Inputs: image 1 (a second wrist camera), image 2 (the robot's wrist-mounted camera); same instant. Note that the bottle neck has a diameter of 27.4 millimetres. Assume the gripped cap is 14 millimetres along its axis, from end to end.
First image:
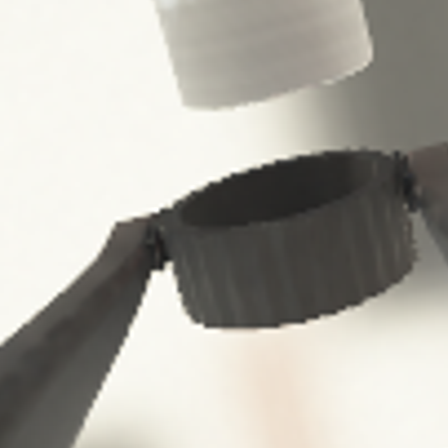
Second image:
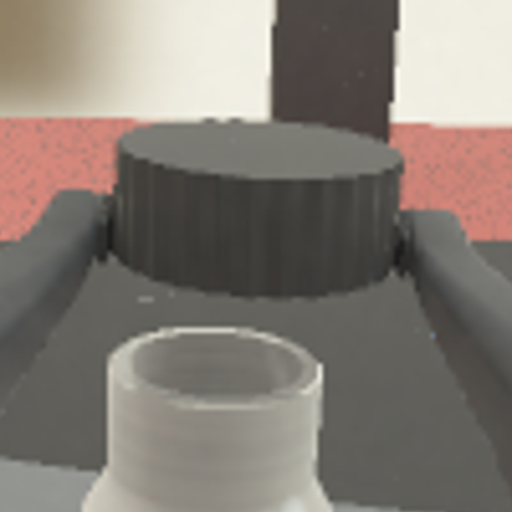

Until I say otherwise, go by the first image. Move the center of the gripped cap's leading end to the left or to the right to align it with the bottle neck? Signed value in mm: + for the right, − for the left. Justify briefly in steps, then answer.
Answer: Leading end at [277, 189], bottle neck at [278, 81]
Gap along the axis ≈ 14.9 mm
Pushed straight on, it lands at [250, 89]
Its miss has a component of 28.6 px to the left
Scale that way ≈ 7.22 px/mm
Offset = 28.6 / 7.22 = 4.0 mm
Final answer: 4.0
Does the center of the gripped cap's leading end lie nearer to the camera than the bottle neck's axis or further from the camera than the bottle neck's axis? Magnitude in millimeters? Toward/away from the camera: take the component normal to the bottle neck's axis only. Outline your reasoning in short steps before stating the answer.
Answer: The first image: leading end at [277, 189], bottle neck at [278, 81]
The second image: leading end at [253, 254], bottle neck at [216, 362]
Let g be the gap along the axis, d the offset away from the first image's camera, and s the offset to the right in the first image
s ≈ -4.0 mm
In the first image it looks 14.7 mm out along the axis: 0.99 g - 0.16 d = 14.7
In the second image it looks 13.6 mm out along the axis: 0.93 g + 0.37 d + 0.04 s = 13.6
Solving: g = 14.8 mm, d = -0.1 mm
Final answer: 0.1 mm nearer
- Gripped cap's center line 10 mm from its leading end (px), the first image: [294, 254]
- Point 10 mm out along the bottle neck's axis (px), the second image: [219, 288]
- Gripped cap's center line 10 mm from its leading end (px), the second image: [258, 175]
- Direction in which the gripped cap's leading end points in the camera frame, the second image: [-0.05, 0.95, 0.30]
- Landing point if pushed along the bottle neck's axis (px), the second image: [247, 365]
